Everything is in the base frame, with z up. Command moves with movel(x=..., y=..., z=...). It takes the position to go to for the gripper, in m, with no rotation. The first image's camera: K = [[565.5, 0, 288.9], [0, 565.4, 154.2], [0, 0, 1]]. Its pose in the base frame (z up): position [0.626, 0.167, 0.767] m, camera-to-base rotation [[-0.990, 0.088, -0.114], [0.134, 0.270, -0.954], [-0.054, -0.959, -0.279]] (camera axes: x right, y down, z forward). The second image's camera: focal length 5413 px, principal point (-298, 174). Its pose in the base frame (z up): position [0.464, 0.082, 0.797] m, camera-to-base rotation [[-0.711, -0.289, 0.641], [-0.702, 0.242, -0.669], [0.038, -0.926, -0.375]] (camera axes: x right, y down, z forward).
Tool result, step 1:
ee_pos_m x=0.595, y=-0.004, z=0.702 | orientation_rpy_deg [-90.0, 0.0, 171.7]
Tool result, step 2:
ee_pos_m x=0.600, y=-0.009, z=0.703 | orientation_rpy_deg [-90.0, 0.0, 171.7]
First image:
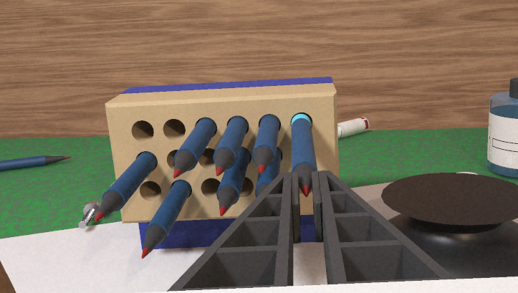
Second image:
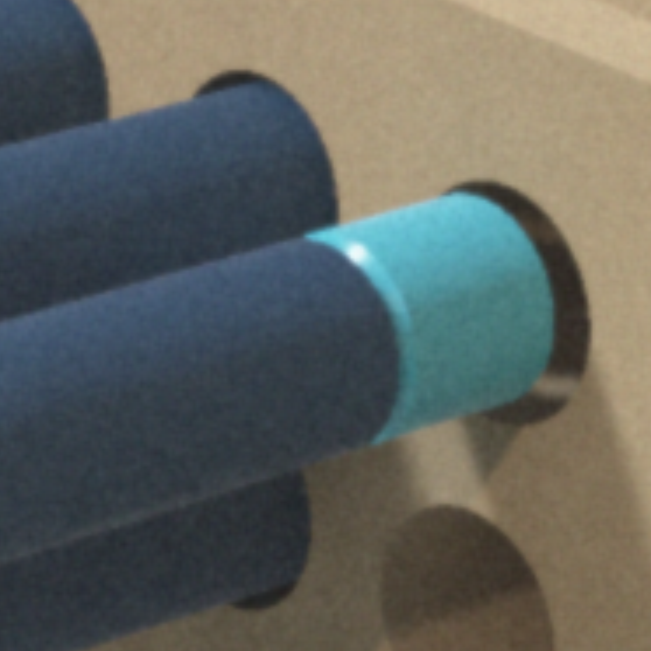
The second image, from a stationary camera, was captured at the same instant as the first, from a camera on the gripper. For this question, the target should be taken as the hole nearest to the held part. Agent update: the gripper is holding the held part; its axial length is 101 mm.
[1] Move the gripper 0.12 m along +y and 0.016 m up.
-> movel(x=0.600, y=0.111, z=0.719)
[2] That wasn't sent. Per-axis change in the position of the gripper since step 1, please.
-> x=0.005, y=-0.005, z=0.001
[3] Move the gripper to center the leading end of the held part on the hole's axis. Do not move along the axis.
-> movel(x=0.600, y=-0.009, z=0.703)
